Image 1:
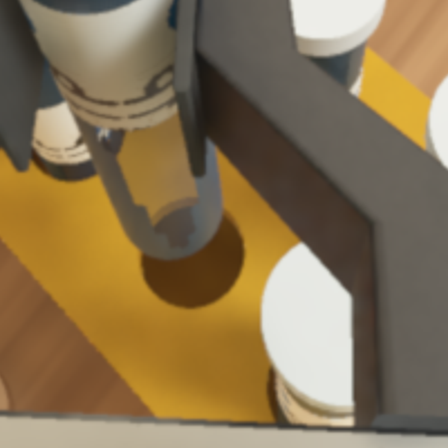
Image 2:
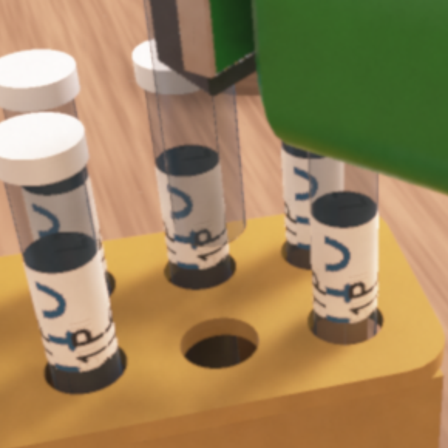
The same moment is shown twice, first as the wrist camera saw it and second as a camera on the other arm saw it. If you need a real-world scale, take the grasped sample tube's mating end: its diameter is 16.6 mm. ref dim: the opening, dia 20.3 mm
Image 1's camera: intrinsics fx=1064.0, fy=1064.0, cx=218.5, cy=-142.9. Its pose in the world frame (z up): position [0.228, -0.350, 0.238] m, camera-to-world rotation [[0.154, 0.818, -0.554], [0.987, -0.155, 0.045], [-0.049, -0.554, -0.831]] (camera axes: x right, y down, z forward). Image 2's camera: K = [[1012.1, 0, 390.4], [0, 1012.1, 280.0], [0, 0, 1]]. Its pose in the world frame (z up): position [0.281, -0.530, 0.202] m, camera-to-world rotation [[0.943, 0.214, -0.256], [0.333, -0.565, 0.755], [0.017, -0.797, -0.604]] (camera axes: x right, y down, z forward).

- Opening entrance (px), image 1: (191, 251)
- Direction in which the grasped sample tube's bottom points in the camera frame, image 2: [-0.01, 0.80, 0.60]
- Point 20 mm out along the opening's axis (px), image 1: (183, 222)
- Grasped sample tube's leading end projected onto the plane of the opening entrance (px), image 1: (187, 260)
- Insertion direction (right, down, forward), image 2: [-0.02, 0.80, 0.60]
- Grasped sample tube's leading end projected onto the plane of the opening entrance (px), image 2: (223, 346)
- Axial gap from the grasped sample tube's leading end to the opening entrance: 36 mm
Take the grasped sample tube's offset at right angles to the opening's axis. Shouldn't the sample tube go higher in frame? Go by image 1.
Yes
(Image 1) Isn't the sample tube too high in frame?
No
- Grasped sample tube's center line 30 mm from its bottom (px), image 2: (198, 113)
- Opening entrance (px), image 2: (219, 342)
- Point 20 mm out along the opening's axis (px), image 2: (212, 280)
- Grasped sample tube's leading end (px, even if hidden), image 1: (170, 206)
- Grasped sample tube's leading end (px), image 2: (210, 229)
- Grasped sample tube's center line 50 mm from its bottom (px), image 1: (136, 87)
